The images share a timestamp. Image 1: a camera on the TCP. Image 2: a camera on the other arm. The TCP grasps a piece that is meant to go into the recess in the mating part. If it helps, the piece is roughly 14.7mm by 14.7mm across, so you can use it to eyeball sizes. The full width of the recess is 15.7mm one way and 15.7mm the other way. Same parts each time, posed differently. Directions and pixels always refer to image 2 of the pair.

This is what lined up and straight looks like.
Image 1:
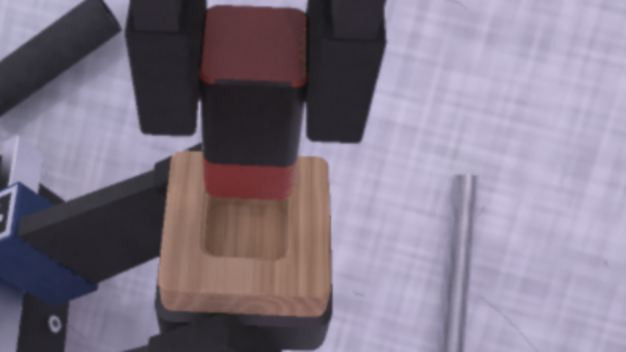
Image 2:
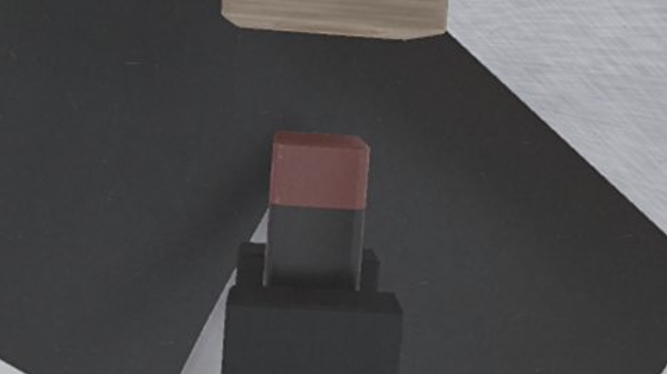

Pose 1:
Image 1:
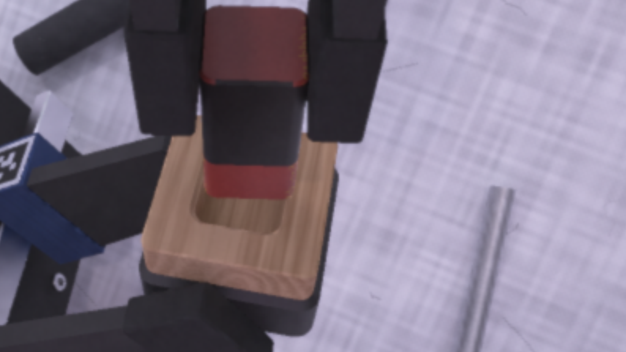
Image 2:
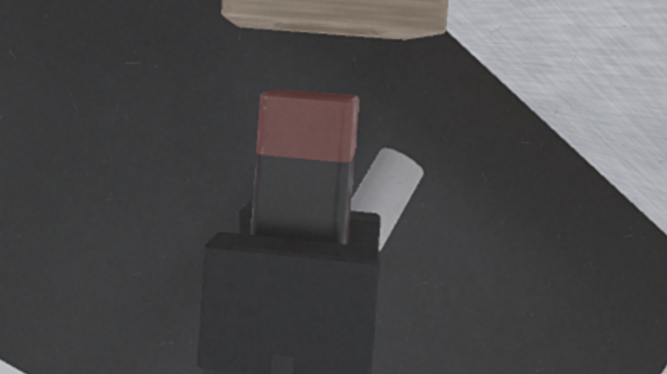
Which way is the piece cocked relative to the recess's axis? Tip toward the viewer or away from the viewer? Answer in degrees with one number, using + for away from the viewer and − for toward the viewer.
0

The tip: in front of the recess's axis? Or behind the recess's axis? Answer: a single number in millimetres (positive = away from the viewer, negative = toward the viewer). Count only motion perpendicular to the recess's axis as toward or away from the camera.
1.1

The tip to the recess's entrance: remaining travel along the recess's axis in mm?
10.5 mm

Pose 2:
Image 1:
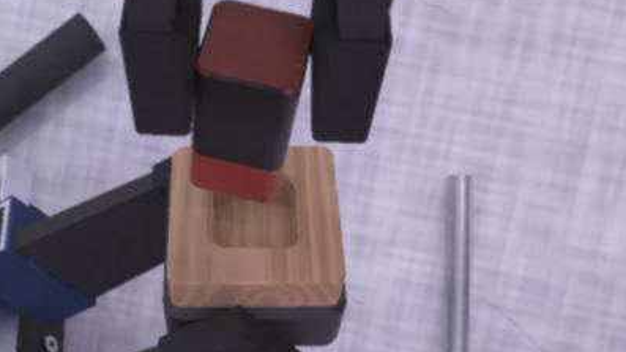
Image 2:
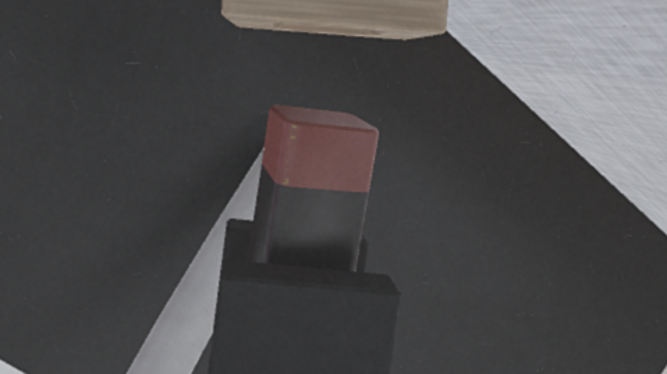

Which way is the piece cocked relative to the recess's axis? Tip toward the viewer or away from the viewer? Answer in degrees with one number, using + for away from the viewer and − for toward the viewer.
-4

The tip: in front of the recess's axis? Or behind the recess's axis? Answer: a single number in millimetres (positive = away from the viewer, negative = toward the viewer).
-2.9

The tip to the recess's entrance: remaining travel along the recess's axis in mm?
13.7 mm

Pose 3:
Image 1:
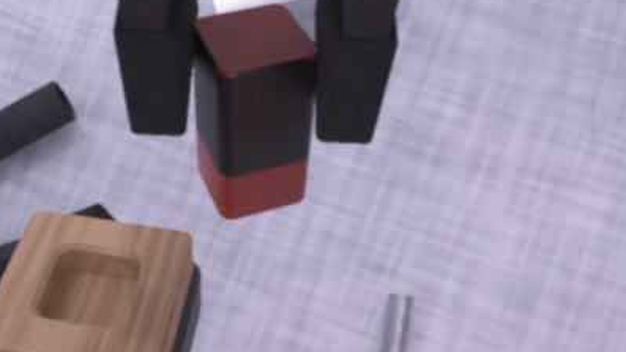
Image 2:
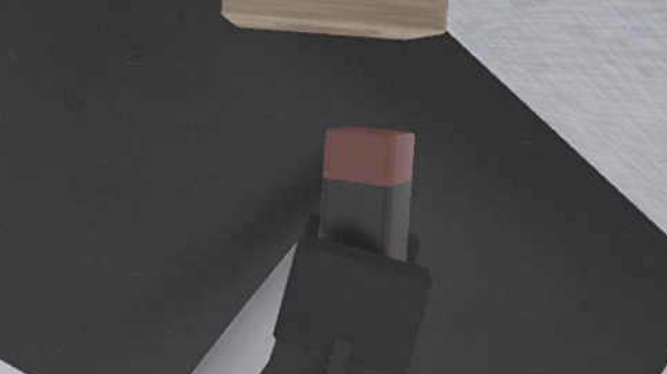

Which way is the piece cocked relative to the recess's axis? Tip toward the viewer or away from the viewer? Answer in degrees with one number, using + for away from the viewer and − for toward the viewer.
2

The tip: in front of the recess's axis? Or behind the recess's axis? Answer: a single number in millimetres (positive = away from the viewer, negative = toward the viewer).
27.0

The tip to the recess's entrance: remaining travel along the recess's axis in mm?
18.4 mm

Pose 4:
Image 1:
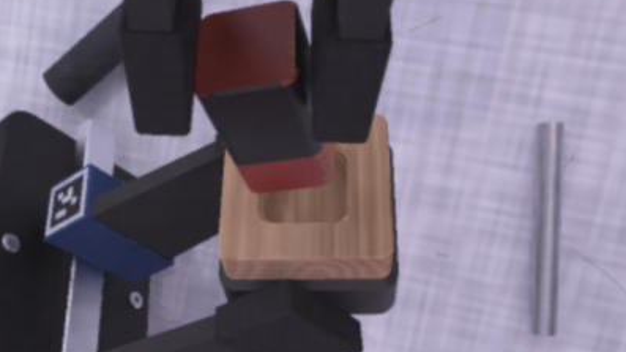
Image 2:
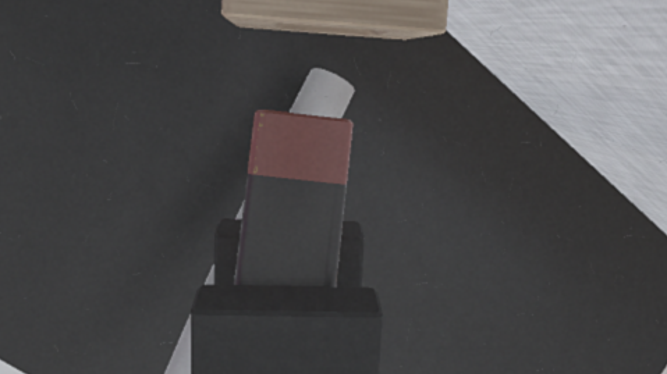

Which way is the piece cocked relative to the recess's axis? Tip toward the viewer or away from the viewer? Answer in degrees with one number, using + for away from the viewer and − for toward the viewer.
9

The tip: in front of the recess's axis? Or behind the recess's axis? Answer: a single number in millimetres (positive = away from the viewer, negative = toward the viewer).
-1.8

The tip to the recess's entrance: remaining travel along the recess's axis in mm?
14.1 mm
